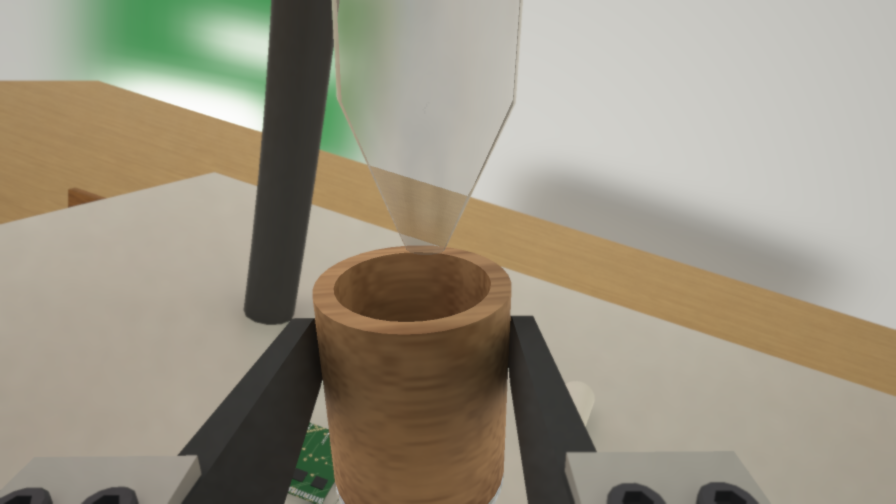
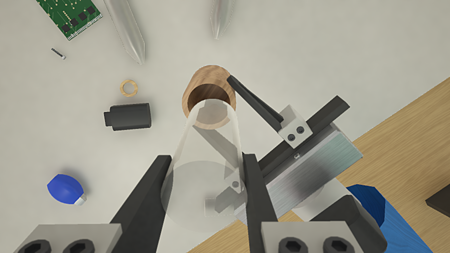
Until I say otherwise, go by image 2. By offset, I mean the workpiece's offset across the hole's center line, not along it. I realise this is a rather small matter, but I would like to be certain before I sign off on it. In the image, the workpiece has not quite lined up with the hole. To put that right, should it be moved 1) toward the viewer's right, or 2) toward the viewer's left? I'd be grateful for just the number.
2

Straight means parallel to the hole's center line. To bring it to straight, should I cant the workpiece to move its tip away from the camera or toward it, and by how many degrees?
Tip toward the camera, 2°

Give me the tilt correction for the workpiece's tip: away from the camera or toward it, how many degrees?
Toward the camera, 2°
